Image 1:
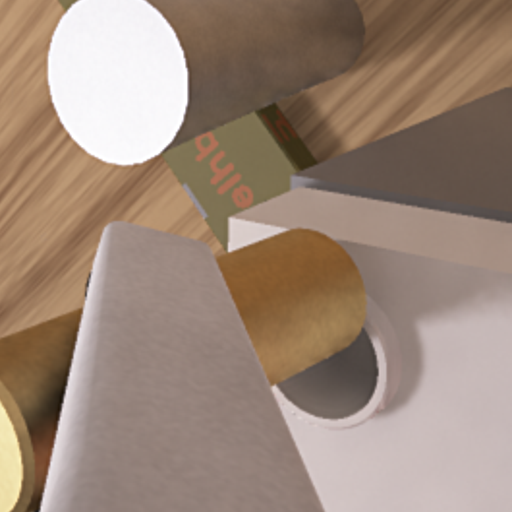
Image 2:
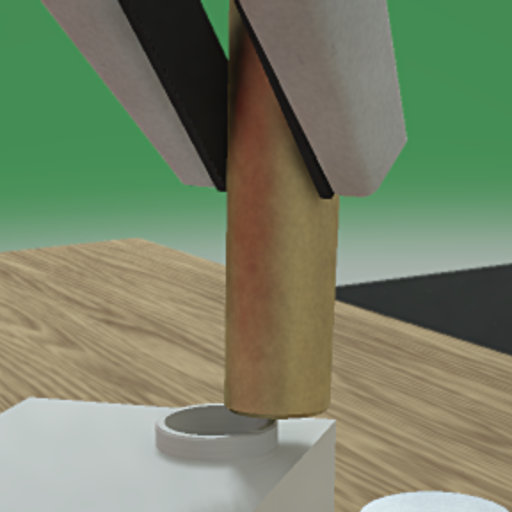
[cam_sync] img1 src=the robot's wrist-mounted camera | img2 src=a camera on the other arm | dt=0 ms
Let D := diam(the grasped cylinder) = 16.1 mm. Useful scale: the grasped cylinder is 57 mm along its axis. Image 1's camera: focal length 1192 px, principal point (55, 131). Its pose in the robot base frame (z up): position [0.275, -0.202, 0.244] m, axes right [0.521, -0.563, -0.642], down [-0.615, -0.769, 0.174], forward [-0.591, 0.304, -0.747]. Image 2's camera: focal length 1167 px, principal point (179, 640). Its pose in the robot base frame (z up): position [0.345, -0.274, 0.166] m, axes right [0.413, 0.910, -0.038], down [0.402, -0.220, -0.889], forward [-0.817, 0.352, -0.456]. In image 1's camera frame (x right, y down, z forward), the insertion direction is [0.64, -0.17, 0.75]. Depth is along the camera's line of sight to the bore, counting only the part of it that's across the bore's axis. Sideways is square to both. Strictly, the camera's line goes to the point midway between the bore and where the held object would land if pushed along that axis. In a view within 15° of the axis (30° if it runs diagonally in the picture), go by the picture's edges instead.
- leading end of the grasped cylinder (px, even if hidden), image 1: (313, 289)
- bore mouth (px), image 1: (318, 357)
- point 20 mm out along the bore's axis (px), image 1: (236, 412)
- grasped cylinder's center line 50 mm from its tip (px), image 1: (21, 420)
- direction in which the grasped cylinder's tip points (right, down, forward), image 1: [0.71, -0.16, 0.68]
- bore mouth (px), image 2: (216, 419)
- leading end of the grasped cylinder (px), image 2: (276, 409)
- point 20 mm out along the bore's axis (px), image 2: (213, 288)
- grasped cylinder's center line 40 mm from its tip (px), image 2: (285, 123)
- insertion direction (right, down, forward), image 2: [0.04, 0.89, 0.46]
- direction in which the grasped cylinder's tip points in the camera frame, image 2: [0.00, 0.93, 0.38]
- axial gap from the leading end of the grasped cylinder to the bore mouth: 2 mm
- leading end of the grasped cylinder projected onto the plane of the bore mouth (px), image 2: (276, 424)
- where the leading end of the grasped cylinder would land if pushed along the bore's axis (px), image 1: (322, 284)

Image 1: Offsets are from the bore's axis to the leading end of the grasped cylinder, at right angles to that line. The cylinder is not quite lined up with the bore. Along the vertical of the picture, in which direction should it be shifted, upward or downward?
Downward

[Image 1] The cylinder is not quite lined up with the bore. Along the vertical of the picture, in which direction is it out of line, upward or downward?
Upward

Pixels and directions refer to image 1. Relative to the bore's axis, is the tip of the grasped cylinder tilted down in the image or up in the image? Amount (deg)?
down, 4 deg

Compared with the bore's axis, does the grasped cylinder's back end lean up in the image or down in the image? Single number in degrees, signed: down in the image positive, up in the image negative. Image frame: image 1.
-4

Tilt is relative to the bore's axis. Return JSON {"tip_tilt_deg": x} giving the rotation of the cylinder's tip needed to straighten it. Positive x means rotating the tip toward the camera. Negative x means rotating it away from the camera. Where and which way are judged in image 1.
{"tip_tilt_deg": -4}

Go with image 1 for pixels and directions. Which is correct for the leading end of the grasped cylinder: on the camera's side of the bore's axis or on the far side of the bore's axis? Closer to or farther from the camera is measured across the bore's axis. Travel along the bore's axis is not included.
camera's side

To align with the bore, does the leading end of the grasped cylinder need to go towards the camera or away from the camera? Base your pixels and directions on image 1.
away

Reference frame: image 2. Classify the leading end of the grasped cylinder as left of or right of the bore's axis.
right

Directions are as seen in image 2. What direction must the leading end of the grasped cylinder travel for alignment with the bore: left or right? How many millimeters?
left, 9 mm
